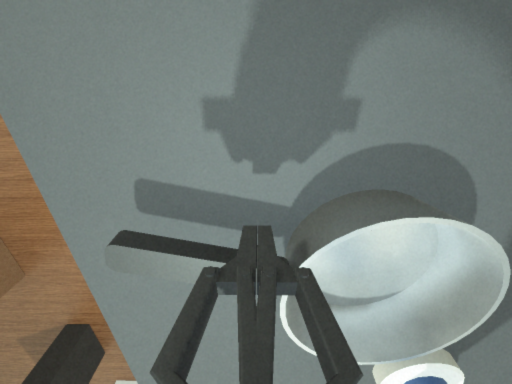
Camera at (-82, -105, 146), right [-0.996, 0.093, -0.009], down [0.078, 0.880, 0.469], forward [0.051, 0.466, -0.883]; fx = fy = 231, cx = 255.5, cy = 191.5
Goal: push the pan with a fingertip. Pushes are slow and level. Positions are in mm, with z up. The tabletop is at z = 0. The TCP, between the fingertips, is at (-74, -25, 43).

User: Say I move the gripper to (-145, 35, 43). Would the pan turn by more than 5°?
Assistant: No.
